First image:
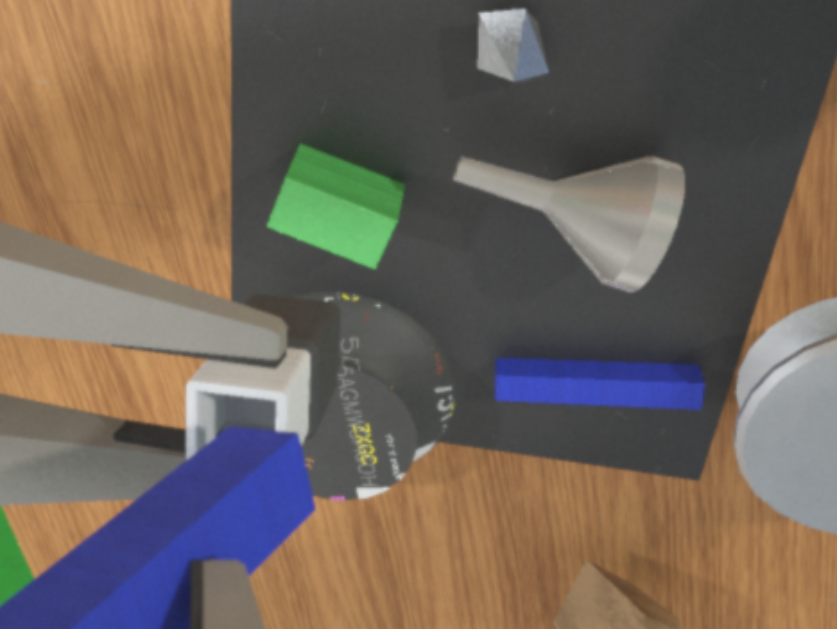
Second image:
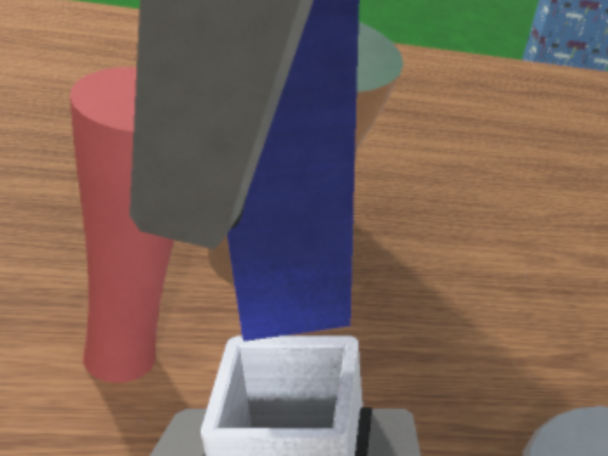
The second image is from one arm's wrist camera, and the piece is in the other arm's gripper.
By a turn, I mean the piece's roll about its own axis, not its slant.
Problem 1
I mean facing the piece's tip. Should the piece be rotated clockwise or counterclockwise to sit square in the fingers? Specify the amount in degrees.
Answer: Counterclockwise, 15 degrees
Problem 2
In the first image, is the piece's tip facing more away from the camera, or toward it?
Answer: Away
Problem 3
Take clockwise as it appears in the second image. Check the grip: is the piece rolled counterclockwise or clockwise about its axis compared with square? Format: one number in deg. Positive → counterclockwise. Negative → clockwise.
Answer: 15
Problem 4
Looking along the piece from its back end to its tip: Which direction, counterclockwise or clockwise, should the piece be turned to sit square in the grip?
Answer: Clockwise
